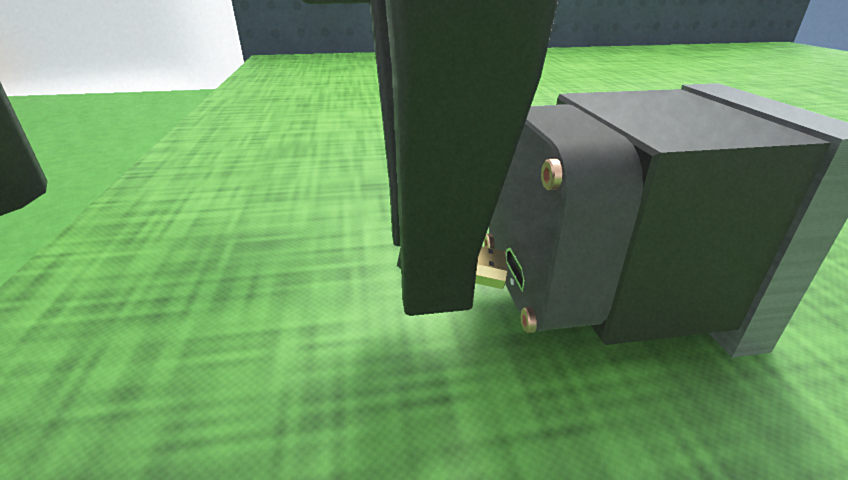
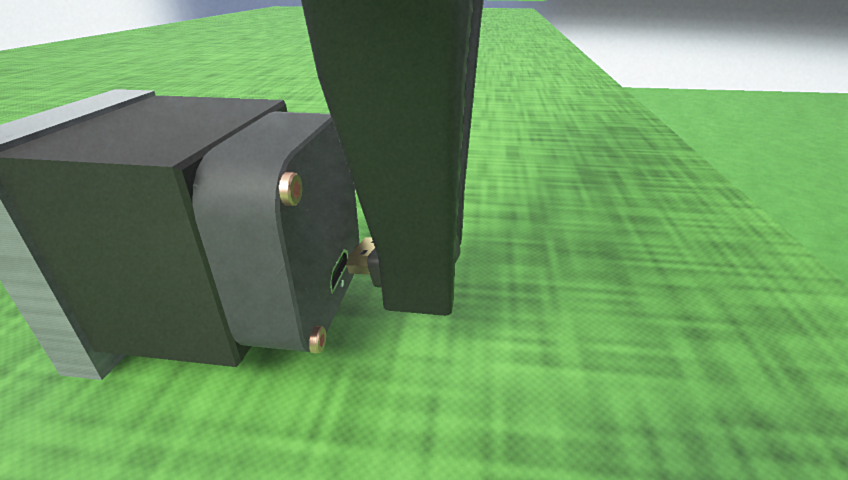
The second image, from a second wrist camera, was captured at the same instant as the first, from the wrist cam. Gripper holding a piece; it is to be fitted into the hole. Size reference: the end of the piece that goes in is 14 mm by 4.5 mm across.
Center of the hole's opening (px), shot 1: (514,266)
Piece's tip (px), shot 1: (504,267)
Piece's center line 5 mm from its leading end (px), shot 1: (486,263)
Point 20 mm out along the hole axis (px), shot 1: (445,272)
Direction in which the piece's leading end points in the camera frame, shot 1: [0.98, 0.22, 0.03]
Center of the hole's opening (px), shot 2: (339,268)
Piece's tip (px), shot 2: (358,252)
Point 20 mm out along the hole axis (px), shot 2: (409,274)
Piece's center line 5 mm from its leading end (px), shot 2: (373,253)
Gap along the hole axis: 5 mm
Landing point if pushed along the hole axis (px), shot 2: (342,251)
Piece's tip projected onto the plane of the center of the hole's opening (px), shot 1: (520,266)

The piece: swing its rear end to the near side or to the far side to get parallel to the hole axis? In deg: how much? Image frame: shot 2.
18° to the far side

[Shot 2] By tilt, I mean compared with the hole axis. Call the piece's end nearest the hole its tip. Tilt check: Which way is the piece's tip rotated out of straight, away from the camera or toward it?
The tip is rotated 18° away from the camera.

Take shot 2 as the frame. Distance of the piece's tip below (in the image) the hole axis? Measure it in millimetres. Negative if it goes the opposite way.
-5

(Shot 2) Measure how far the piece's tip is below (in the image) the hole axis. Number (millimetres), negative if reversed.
-5

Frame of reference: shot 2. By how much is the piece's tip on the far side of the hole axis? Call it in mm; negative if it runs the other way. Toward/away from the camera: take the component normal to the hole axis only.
+2

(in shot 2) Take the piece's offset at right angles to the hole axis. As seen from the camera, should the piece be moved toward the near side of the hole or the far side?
near

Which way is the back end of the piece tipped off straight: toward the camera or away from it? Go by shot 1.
The back end is tipped away from the camera.
